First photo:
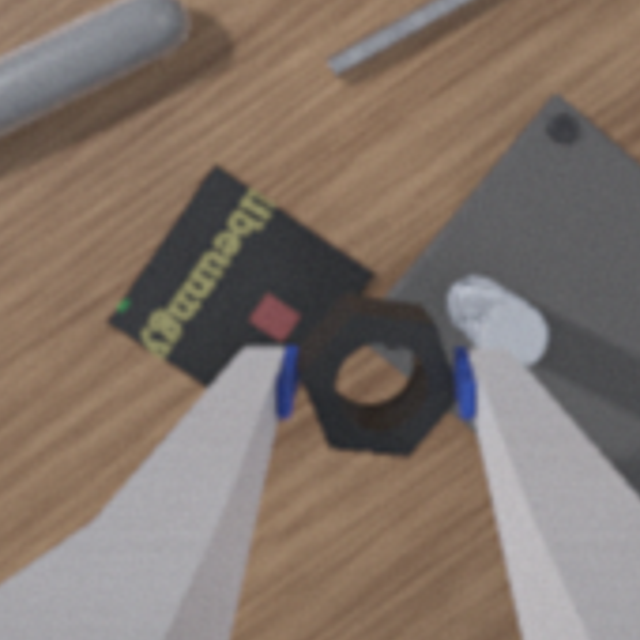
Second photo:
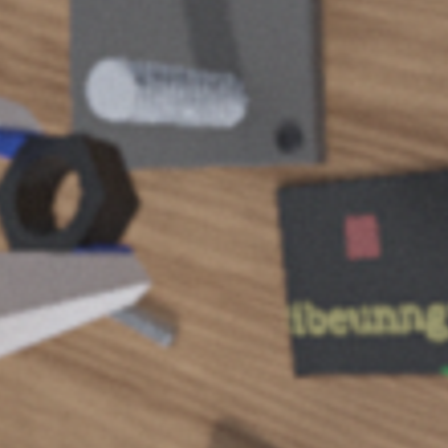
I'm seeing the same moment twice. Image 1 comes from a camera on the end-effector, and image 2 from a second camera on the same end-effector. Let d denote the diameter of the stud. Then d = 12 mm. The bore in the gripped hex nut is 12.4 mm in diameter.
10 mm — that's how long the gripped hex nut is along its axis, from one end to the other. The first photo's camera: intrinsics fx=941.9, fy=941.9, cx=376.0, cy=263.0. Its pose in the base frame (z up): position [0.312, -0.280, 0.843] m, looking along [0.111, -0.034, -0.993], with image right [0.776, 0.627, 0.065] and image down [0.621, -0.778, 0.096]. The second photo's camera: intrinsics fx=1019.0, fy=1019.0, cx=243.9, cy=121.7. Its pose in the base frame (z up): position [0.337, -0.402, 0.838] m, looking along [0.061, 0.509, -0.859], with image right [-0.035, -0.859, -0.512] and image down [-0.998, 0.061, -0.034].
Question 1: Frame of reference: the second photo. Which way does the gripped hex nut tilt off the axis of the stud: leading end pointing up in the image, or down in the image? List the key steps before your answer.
Leading end at [86, 204]
10 mm back along its center line: [46, 196]
If it were straight, that would be at [43, 206]
The difference has a component of 10.6 px up in the image
At about 6.57 px/mm, that's 10.6 / 6.57 = 1.6 mm
Its rear end leans asin(1.6 / 10) = 9° that way, so its leading end points down in the image
Answer: Down
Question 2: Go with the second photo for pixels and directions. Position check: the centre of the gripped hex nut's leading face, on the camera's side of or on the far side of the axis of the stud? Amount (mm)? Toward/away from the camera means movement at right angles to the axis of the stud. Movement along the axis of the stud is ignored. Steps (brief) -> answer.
The second photo: leading end at [86, 204], stud at [109, 88]
The first photo: leading end at [370, 362], stud at [515, 336]
Let g be the gap along the axis, d the offset away from the second photo's camera, and s the offset downward in the second photo
s ≈ 20.4 mm
In the second photo it looks 1.9 mm out along the axis: 0.62 g + 0.78 d - 0.06 s = 1.9
In the first photo it looks 15.9 mm across the axis (down is positive): -1.0 d - 0.07 s = 15.9
Solving: g = 26.8 mm, d = -17.3 mm
Answer: Camera's side, 17.3 mm
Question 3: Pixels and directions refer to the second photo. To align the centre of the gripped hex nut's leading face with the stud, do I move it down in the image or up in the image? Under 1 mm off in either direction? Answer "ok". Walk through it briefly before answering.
Leading end at [86, 204], stud at [109, 88]
Gap along the axis ≈ 27.0 mm
Pushed straight on, it lands at [180, 199]
Its miss has a component of 108.5 px down in the image
Scale that way ≈ 5.31 px/mm
Offset = 108.5 / 5.31 = 20.4 mm
Answer: Up
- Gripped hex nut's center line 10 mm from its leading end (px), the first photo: [381, 387]
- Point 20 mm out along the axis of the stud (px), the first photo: [542, 359]
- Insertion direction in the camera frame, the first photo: [-0.07, -0.10, 0.99]
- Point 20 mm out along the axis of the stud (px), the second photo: [38, 81]
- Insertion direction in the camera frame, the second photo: [0.51, 0.03, 0.86]
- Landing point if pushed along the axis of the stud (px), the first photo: [361, 330]
